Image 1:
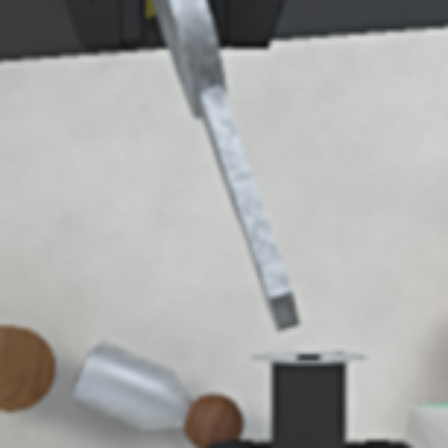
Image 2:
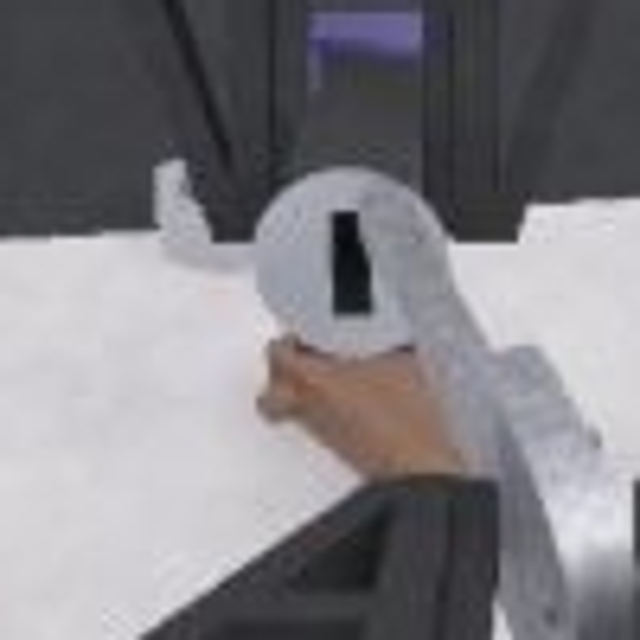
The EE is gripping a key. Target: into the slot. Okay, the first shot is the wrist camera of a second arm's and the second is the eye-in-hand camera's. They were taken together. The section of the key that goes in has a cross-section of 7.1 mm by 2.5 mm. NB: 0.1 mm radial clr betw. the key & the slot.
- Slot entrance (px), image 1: x=308, y=357
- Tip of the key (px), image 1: x=288, y=327
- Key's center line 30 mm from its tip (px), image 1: x=200, y=69
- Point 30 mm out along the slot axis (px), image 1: x=308, y=81
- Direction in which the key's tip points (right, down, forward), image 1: [0.32, 0.94, -0.09]
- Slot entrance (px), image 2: x=351, y=263
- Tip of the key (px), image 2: x=376, y=211
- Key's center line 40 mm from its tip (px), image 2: x=578, y=602
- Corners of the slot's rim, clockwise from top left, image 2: x=328, y=211, x=369, y=211, x=373, y=315, x=332, y=315
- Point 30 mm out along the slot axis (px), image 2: x=300, y=457
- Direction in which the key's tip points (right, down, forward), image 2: [-0.30, -0.53, 0.79]
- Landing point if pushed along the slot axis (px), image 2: x=380, y=192
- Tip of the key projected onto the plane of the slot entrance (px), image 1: x=288, y=361

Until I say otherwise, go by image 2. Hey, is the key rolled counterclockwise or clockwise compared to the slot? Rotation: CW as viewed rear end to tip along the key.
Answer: Counterclockwise

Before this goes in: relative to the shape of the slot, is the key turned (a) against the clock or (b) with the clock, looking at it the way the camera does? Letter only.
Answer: a

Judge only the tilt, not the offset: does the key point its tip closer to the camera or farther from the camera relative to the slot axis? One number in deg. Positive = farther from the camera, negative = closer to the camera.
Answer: -6.6

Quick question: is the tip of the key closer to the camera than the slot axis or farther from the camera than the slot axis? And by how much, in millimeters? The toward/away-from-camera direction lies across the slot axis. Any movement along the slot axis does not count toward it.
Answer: Closer, 5.3 mm

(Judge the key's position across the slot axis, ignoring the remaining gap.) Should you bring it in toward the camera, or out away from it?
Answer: Out away from it

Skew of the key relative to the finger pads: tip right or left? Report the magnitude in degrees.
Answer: Left, 18.8°

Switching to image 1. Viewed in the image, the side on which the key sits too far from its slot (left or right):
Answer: Left

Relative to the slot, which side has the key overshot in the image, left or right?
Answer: Left
